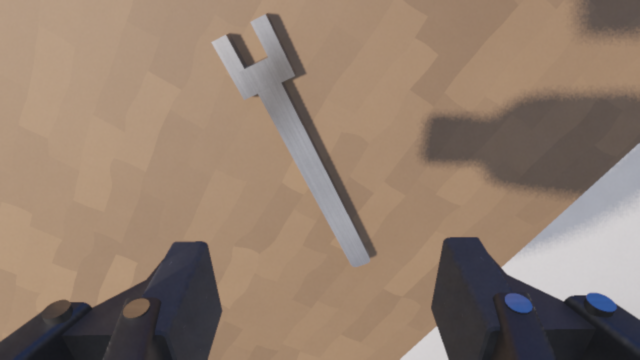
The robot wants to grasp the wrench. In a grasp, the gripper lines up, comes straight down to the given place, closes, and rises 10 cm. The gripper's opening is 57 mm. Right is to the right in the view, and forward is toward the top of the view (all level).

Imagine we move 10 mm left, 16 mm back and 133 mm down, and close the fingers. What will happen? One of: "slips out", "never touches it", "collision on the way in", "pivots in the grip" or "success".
success
